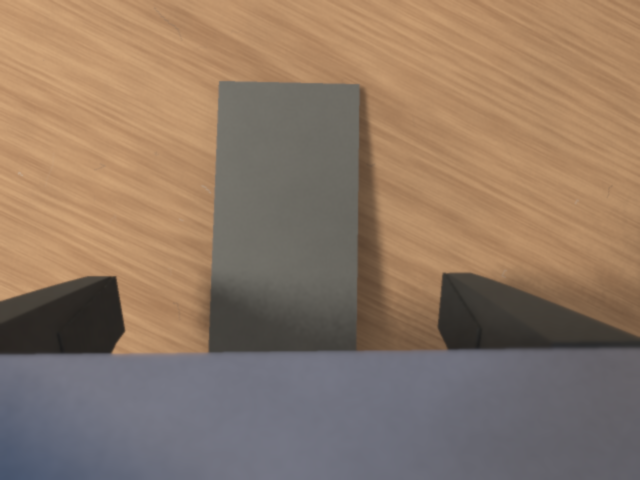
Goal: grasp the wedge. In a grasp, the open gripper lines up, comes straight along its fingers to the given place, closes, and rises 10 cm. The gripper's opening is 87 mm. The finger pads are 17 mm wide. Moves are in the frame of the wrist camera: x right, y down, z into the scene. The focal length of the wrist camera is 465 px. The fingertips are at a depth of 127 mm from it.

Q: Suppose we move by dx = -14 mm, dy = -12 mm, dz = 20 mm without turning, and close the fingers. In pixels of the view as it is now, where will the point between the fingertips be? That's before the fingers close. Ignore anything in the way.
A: (242, 255)

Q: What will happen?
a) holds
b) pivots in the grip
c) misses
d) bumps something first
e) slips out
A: a

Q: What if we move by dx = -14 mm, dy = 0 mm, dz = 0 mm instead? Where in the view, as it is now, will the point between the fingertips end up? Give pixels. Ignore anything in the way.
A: (228, 302)

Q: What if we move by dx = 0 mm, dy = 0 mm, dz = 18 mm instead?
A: (285, 294)
